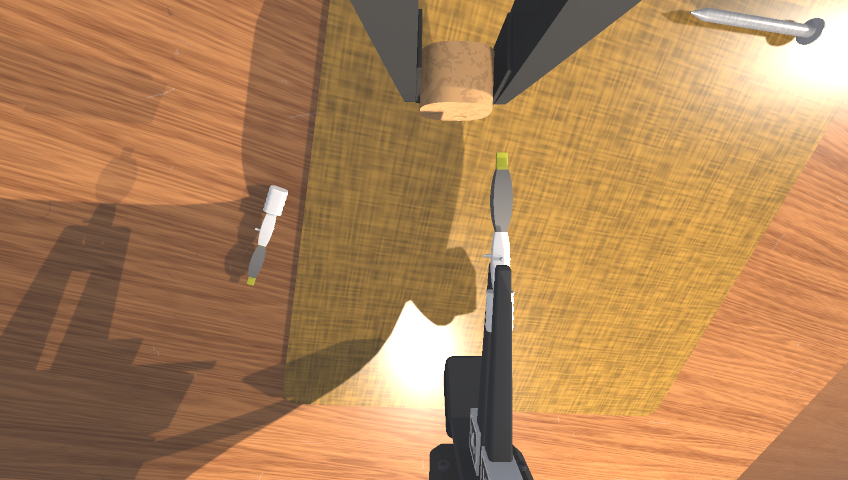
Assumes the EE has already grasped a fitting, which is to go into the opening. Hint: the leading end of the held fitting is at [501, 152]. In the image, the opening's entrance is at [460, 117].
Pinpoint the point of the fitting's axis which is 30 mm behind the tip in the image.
[500, 244]
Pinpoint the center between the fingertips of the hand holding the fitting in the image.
[499, 263]
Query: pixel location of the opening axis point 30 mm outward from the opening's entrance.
[457, 208]
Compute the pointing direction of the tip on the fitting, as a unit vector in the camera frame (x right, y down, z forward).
[0.00, -1.00, -0.09]
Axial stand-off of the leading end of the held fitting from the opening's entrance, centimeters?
1.15 cm
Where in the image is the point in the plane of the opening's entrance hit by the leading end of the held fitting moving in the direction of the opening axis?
[503, 116]
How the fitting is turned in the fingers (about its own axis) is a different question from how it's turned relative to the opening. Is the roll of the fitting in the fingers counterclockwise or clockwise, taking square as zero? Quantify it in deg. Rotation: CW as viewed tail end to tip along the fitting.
Unclear from this view: somewhere between 30 degrees clockwise and 10 degrees counterclockwise. A closer look or another angle would help.
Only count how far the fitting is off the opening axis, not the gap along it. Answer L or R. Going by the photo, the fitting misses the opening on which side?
R
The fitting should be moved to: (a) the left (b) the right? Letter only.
a
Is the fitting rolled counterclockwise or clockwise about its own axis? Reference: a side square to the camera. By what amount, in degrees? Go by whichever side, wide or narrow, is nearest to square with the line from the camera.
Can't tell exactly from this view: probably between 29 degrees clockwise and 10 degrees counterclockwise. I'd look again from closer, or from another side.
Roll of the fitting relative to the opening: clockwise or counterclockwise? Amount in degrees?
Hard to tell from this view: somewhere between 13 degrees clockwise and 27 degrees counterclockwise. I'd look again from closer, or from another side.
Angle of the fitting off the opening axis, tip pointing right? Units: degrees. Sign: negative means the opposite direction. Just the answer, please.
-1
